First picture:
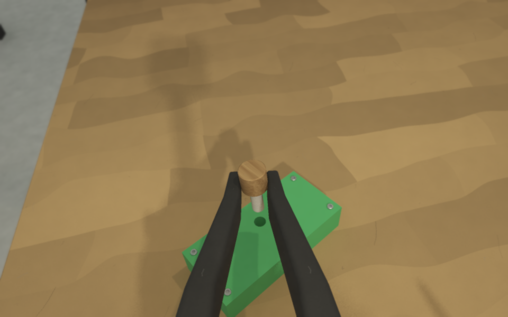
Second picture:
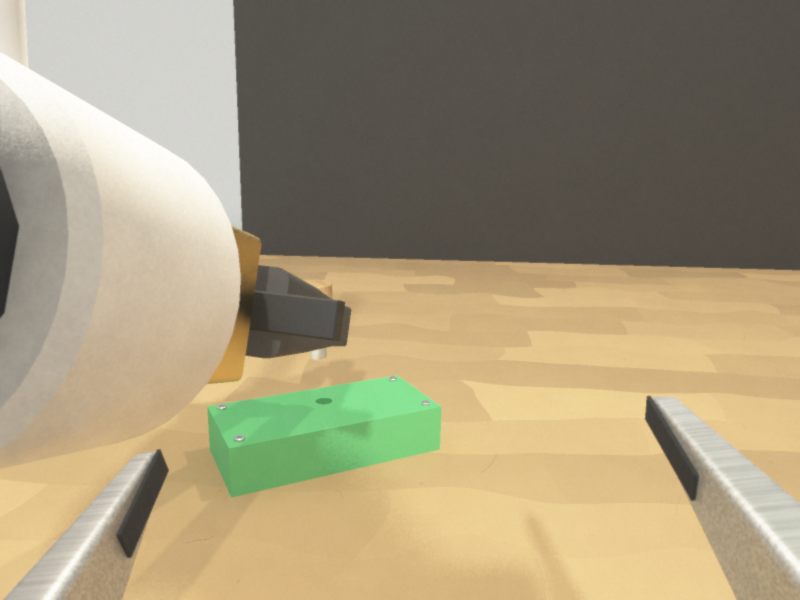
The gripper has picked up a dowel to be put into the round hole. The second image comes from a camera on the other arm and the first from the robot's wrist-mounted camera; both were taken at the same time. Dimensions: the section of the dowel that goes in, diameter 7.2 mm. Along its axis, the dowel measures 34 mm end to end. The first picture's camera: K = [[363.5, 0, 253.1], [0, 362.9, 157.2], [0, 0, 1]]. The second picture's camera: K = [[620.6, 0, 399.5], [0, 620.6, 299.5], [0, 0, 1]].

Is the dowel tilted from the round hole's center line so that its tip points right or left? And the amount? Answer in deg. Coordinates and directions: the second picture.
Right, 3°

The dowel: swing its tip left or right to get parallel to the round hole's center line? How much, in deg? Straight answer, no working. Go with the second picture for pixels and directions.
Left, 3°

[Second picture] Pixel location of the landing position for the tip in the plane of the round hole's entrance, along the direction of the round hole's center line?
(319, 405)

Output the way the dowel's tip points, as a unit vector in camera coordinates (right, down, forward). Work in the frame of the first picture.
[0.11, 0.69, 0.71]

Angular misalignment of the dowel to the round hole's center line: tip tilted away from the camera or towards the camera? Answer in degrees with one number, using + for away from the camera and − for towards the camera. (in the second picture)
-1

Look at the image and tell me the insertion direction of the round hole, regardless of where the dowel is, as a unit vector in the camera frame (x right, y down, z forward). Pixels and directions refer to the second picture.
[-0.02, 0.97, 0.24]

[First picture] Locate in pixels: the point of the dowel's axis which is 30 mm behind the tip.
(252, 174)

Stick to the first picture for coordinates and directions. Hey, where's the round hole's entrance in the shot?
(259, 221)

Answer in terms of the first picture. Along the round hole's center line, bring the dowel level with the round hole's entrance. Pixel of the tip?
(260, 229)

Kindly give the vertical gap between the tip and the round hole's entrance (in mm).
23.9 mm

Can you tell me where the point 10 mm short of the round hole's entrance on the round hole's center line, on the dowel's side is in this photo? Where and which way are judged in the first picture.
(259, 212)

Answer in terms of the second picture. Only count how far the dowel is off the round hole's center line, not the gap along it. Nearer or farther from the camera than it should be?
nearer

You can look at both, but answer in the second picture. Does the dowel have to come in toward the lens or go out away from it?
out

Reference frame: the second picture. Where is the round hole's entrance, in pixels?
(323, 401)

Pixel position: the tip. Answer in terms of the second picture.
(319, 356)

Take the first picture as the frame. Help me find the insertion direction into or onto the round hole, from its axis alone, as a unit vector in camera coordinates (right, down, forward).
[0.06, 0.69, 0.72]

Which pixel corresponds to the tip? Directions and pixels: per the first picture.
(258, 207)

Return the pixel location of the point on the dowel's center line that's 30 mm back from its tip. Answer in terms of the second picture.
(315, 292)
